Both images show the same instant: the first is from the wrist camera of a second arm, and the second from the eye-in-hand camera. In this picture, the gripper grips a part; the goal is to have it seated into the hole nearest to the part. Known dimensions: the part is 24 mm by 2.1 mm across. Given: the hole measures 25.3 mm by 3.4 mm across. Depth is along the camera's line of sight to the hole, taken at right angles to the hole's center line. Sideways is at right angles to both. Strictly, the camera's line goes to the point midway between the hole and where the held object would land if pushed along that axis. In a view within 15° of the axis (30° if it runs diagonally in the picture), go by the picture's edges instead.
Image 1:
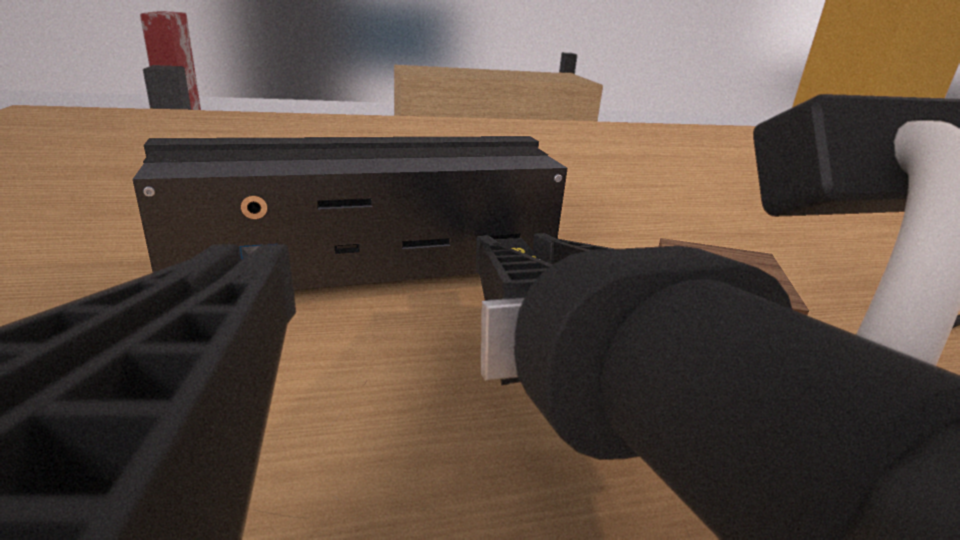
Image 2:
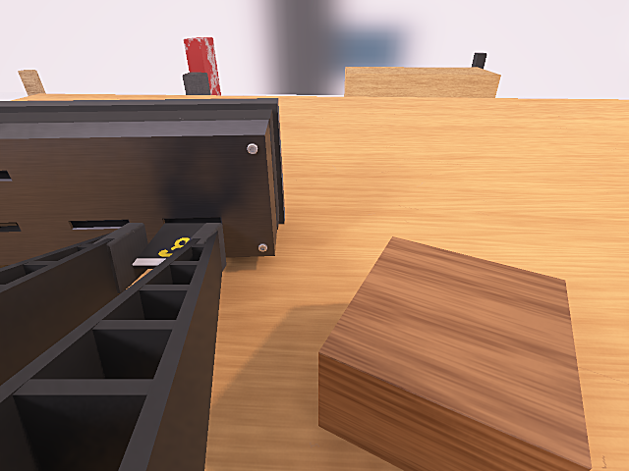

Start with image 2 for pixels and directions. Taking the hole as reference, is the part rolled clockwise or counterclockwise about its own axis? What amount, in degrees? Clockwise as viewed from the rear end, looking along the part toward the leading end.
0.0°
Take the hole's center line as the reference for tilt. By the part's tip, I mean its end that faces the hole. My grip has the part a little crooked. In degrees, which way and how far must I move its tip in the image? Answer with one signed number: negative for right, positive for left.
3.2°
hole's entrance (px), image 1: [499, 238]
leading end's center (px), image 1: [501, 240]
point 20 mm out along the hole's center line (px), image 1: [512, 253]
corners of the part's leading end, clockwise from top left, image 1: [480, 239], [521, 237], [521, 241], [480, 243]
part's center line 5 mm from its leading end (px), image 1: [503, 244]
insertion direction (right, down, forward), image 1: [-0.32, -0.44, 0.84]
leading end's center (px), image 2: [191, 225]
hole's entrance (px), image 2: [192, 221]
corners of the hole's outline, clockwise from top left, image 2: [163, 219], [220, 217], [221, 224], [165, 225]
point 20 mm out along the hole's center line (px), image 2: [180, 246]
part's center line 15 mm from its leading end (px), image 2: [180, 242]
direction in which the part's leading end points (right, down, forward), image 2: [0.00, -0.53, 0.85]
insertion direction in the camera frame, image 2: [-0.06, -0.54, 0.84]
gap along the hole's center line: 2 mm
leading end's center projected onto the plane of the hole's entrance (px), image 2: [193, 222]
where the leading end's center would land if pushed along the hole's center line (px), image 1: [499, 238]
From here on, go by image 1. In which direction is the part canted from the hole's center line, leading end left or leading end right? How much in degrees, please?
2.1° right
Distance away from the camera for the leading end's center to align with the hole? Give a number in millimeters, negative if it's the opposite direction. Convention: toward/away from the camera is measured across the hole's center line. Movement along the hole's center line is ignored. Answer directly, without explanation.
0
